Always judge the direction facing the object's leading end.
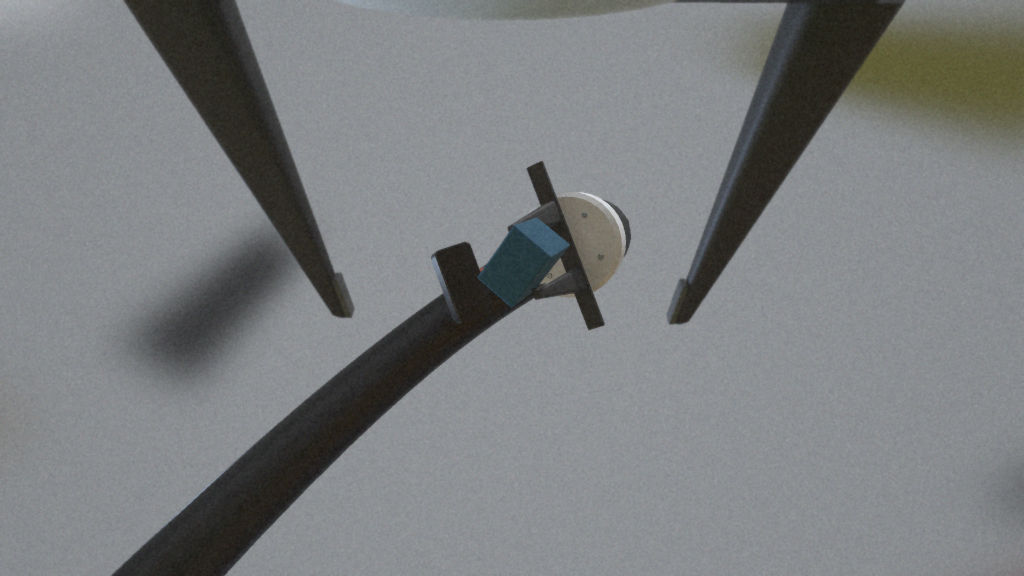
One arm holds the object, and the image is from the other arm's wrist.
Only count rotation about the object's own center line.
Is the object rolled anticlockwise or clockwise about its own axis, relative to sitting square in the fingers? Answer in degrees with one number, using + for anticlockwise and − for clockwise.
+29
